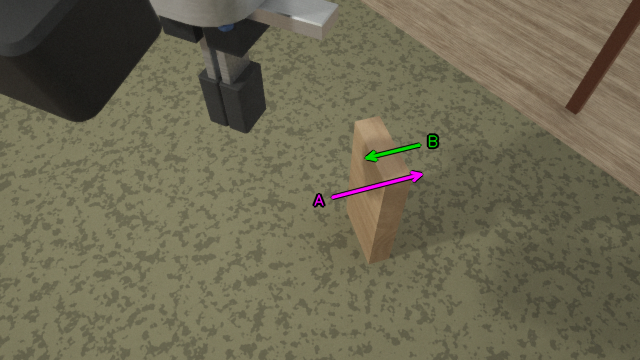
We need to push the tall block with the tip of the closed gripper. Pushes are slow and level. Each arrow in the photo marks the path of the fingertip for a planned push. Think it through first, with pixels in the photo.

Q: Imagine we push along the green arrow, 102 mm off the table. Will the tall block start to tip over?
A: Center of mass: (373, 196)
Path: (419, 145) to (367, 157)
The push is 102 mm up, and the edge of the base is 9 mm past the center of mass.
Tipping takes table friction over about 0.1, and most tables have more.
Answer: Yes
